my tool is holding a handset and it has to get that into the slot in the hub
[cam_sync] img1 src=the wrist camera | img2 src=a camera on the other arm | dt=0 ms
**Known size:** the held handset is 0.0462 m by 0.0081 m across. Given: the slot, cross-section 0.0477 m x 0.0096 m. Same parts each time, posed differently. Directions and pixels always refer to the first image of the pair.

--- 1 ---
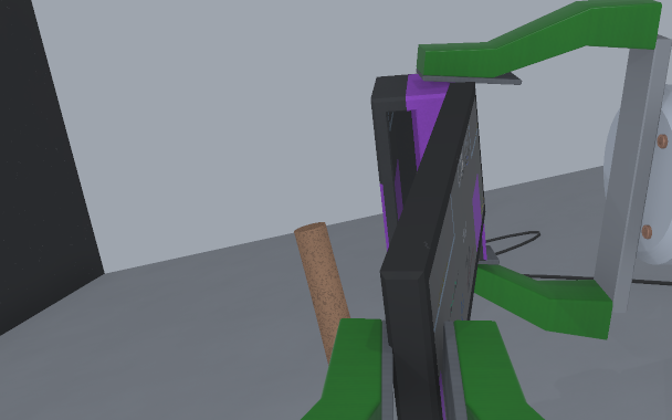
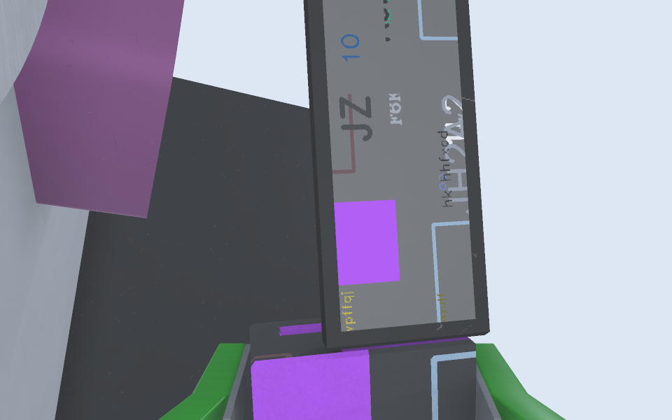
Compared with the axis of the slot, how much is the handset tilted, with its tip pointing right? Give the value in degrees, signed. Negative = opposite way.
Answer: +7

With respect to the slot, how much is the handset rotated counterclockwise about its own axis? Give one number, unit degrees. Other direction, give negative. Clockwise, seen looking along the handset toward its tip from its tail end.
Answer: 0

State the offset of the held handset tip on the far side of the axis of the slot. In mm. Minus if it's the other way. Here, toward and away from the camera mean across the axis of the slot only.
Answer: -11.4

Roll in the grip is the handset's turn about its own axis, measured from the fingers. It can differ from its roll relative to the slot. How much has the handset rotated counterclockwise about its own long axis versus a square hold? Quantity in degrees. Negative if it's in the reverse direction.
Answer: +6

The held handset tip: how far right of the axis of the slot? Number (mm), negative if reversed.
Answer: +20.5

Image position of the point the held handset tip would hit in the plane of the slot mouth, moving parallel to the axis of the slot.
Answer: [468, 146]

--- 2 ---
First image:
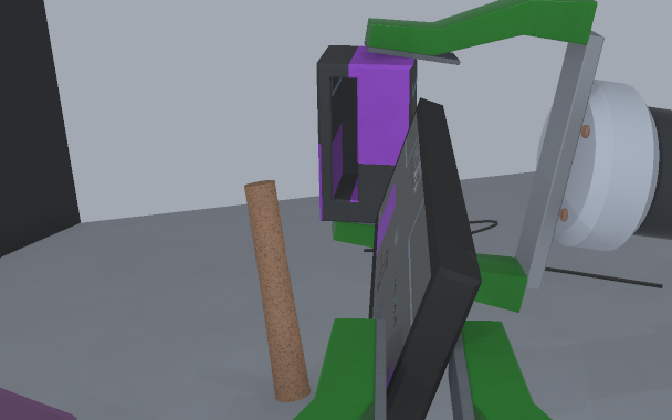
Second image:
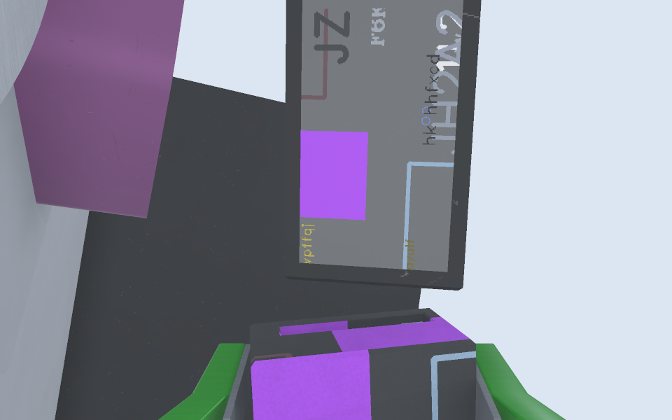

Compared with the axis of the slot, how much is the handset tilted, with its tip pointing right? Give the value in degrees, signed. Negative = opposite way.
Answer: -4

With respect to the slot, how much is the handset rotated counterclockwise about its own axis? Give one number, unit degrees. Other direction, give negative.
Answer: -19

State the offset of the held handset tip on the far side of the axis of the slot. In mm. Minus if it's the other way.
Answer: -6.4

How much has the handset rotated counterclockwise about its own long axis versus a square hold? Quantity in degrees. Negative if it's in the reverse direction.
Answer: -19

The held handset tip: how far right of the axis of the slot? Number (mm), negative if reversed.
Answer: +23.9

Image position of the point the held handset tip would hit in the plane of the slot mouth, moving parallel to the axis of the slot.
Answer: [411, 143]
